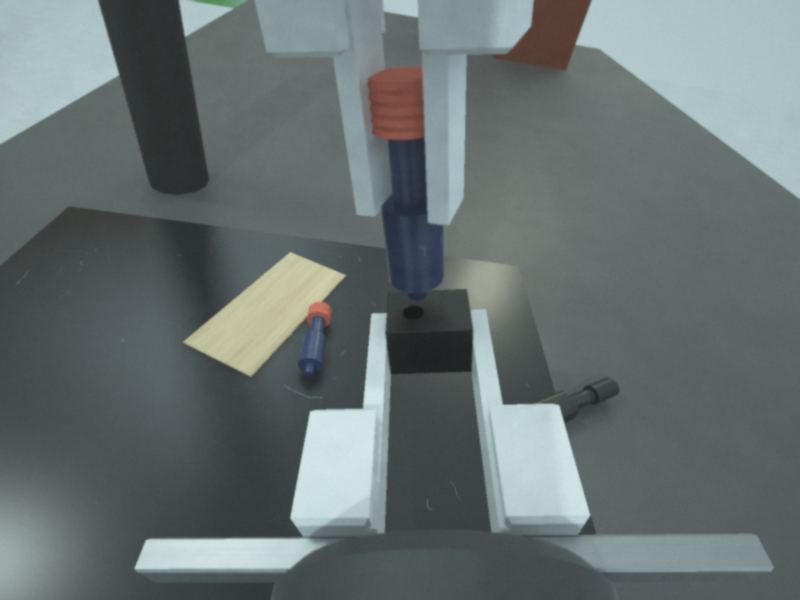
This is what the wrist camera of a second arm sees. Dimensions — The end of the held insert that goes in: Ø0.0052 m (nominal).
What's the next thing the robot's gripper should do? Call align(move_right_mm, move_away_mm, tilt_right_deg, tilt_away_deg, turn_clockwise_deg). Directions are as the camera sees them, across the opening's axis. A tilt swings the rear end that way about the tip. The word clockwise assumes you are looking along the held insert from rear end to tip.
align(-1.4, -2.9, 0, 0, 0)
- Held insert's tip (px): (417, 295)
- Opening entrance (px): (413, 312)
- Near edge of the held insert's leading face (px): (417, 301)
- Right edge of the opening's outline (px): (424, 311)
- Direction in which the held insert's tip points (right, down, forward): [0.07, 0.78, 0.62]
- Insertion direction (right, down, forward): [0.07, 0.78, 0.62]
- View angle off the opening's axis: 49.7°
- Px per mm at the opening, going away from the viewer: 2.4
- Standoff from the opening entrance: 3.6 mm
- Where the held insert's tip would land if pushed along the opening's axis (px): (417, 305)
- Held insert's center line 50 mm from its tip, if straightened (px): (405, 97)
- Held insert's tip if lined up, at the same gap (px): (412, 302)
